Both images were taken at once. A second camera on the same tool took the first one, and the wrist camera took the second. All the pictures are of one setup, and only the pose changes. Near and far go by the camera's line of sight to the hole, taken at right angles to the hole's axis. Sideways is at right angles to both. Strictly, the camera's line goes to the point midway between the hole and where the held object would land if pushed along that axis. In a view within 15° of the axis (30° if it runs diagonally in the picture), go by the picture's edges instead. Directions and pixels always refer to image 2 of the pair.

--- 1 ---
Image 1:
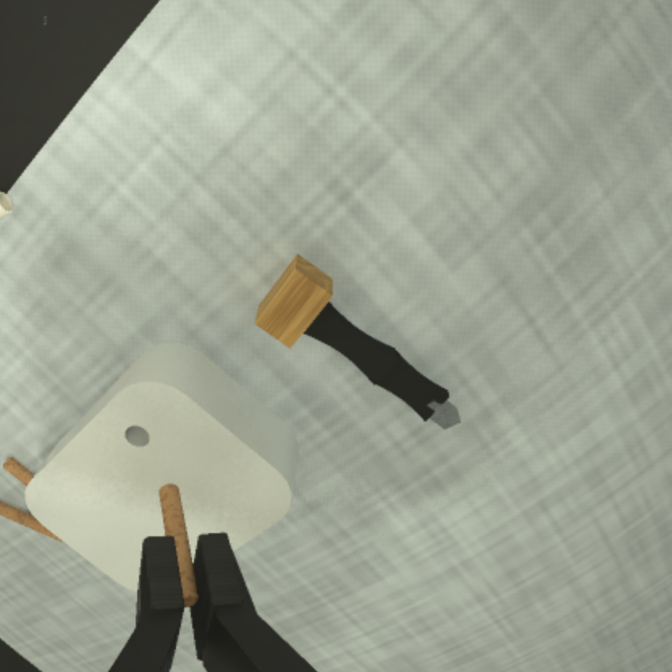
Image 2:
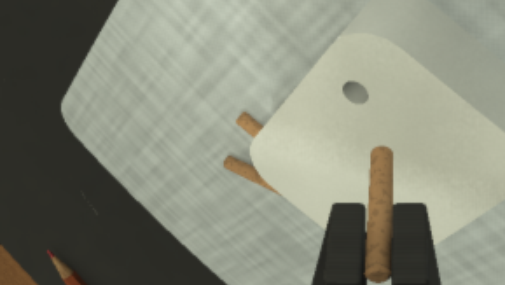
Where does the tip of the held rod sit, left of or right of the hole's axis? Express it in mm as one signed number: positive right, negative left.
12.0
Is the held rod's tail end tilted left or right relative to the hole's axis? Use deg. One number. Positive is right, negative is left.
19.3

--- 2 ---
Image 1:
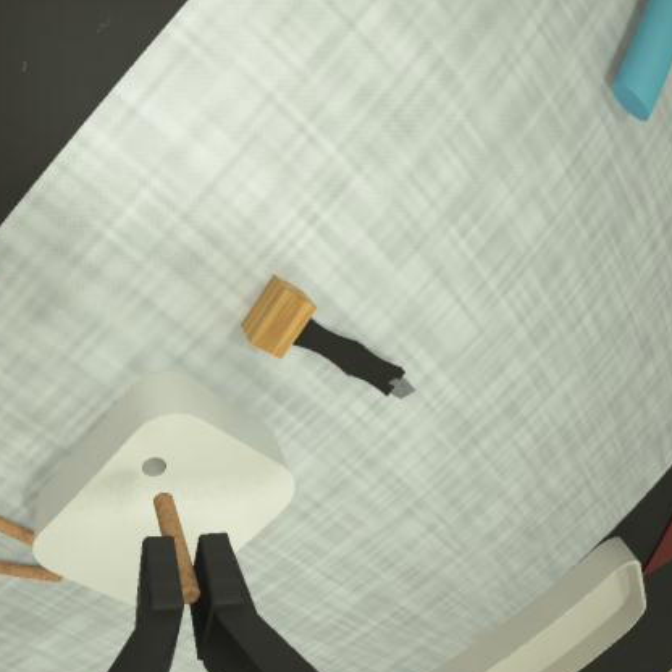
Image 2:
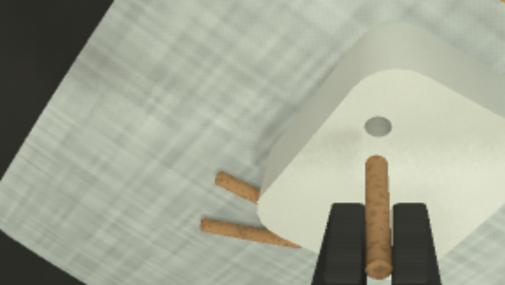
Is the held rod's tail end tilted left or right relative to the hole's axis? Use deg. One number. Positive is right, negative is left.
2.1
